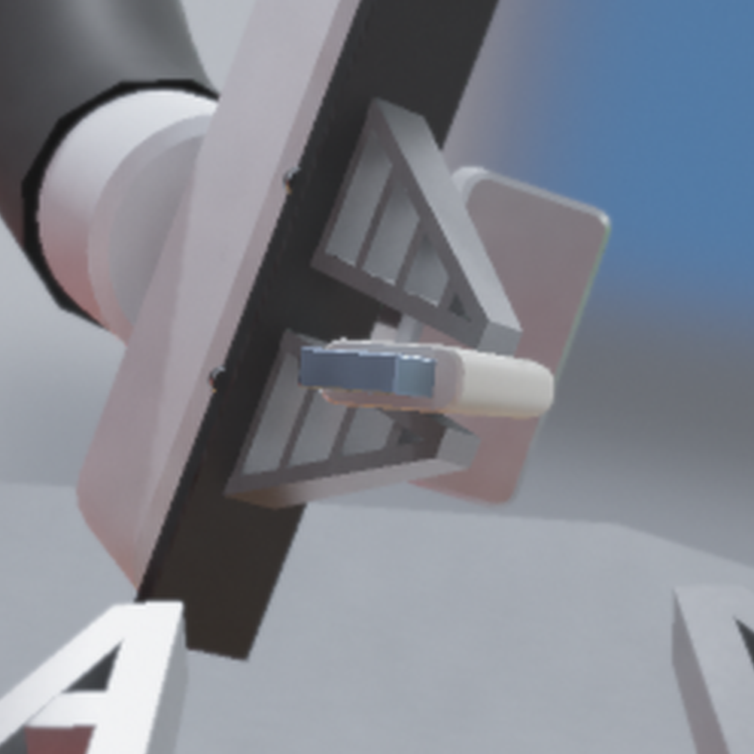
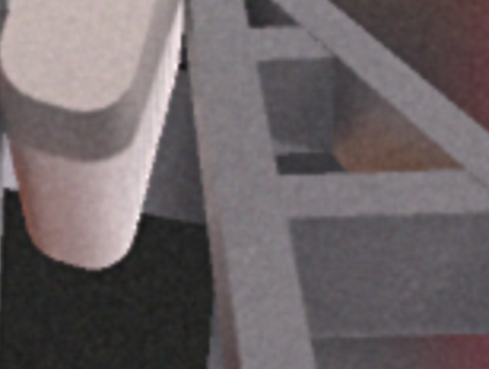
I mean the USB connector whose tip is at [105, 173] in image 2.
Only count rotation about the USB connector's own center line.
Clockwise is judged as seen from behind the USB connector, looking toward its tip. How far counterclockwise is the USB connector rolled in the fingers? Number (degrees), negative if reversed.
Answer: -18
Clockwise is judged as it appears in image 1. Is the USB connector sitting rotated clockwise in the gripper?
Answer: No
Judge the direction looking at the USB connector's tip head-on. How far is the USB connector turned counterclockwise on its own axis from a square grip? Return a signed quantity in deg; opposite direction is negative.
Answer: 18
